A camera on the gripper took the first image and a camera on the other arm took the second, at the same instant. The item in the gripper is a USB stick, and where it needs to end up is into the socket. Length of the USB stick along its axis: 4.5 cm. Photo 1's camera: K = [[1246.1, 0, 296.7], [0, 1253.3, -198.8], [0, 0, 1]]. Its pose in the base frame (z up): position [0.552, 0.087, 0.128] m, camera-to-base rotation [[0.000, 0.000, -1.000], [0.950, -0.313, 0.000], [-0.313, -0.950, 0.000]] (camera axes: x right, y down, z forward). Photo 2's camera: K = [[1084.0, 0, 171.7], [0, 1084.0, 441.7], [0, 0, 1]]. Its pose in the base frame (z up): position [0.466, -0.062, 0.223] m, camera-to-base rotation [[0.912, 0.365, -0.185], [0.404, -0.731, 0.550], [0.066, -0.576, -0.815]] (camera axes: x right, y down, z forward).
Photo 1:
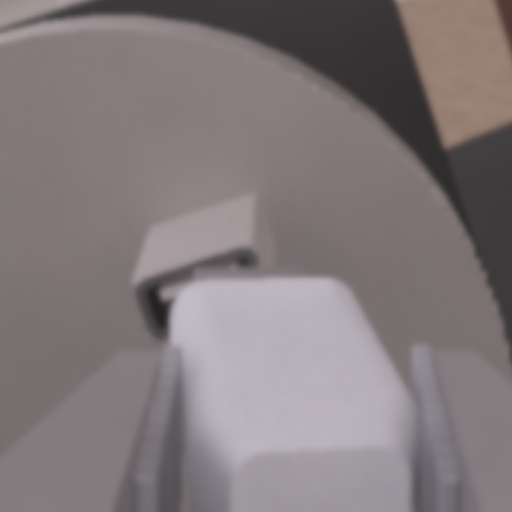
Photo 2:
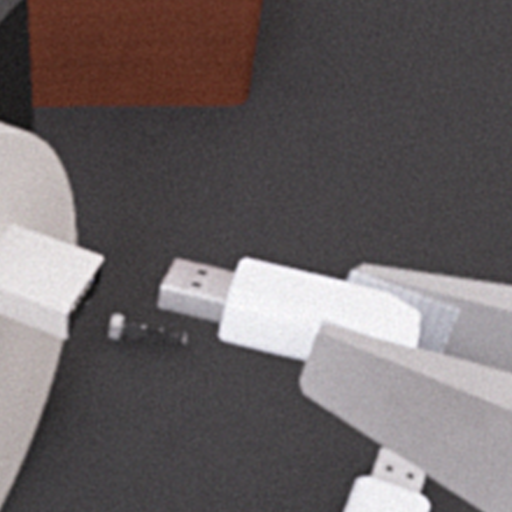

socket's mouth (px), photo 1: x=201, y=293
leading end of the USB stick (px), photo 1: x=249, y=287
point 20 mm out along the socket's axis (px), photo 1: x=186, y=370
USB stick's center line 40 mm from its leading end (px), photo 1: x=310, y=467
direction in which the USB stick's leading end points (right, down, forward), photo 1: [-0.15, 0.04, 0.99]
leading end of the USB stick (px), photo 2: x=166, y=282
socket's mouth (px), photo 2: x=85, y=298
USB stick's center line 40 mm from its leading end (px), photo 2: x=384, y=335
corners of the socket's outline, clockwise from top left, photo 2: x=100, y=265, x=100, y=285, x=69, y=331, x=68, y=312
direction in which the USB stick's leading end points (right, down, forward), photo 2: [-0.96, -0.25, 0.09]
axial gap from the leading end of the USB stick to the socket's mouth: 13 mm
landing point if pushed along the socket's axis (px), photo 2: x=103, y=258
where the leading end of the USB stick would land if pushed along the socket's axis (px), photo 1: x=253, y=245

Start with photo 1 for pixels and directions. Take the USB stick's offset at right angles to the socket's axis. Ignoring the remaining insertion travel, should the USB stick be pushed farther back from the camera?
Yes.

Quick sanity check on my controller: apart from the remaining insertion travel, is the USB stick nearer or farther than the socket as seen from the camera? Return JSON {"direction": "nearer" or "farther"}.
{"direction": "nearer"}

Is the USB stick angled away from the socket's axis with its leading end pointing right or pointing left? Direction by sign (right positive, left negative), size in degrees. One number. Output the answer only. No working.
-8

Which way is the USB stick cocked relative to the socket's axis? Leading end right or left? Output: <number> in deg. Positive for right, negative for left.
-8

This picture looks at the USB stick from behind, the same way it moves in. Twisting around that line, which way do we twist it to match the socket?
Counterclockwise.

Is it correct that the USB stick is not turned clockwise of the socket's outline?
No

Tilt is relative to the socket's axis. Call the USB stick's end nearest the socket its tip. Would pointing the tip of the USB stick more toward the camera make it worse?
No

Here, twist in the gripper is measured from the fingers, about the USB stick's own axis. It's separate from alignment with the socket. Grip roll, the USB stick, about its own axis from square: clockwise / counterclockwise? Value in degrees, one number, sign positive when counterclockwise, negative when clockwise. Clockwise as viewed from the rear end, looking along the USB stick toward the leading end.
-2

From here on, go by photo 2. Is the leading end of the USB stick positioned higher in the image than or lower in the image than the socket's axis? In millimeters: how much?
higher, 8 mm

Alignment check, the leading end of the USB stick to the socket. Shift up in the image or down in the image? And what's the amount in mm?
down, 8 mm
